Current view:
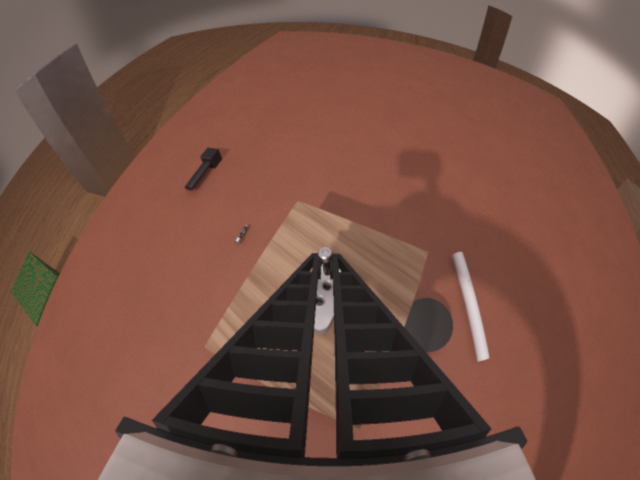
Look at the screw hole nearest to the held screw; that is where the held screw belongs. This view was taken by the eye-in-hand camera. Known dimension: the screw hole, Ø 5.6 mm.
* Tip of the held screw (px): (327,272)
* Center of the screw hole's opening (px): (327,285)
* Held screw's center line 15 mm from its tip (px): (326,259)
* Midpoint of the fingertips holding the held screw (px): (325,257)
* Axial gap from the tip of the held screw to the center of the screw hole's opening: 1.4 cm
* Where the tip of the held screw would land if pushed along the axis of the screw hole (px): (327,281)
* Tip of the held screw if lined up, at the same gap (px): (327,276)
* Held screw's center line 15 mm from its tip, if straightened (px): (327,261)

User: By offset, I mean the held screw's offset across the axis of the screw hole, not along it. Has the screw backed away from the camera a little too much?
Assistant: Yes

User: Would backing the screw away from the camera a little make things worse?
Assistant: Yes

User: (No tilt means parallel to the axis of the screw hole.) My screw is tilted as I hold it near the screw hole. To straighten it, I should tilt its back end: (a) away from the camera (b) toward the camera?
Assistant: b

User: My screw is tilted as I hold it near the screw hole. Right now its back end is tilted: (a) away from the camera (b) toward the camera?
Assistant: a

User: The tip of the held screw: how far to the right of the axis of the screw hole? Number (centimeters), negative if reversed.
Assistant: 0.0

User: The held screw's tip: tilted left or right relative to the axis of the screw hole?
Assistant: Right

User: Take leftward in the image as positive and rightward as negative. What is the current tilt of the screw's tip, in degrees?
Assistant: -4.3°
